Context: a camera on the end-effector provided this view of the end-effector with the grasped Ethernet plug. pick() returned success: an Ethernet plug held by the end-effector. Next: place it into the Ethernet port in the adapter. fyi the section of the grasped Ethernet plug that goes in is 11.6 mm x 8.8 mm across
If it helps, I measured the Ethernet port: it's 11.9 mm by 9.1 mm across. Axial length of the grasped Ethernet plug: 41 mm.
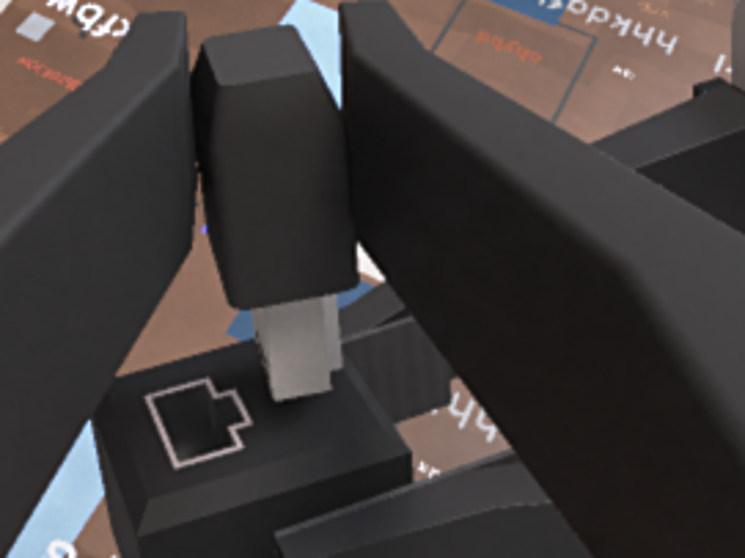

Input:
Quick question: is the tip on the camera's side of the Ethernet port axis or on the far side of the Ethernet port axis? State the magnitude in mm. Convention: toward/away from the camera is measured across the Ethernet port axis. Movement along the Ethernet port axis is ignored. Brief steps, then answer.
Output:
Tip at [291, 365], Ethernet port at [192, 421]
Gap along the axis ≈ 3.0 mm
Pushed straight in, it lands at [294, 385]
Its miss has a component of 23.5 px away from the camera
Scale that way ≈ 5.7 px/mm
Offset = 23.5 / 5.7 = 4.1 mm
So: far side, 4.1 mm

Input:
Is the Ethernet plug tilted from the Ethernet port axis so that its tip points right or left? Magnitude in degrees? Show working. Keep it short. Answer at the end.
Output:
Tip at [291, 365]
30 mm back along its center line: [268, 144]
If it were straight, that would be at [268, 144]
The difference has a component of 0.0 px left
At about 9.24 px/mm, that's 0.0 / 9.24 = 0.0 mm
Its back end leans asin(0.0 / 30) = 0° that way
So: 0°

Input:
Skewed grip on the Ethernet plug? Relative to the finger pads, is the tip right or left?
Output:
right
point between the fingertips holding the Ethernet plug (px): [266, 95]
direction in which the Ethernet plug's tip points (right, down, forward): [0.13, 0.90, 0.42]
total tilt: 0°
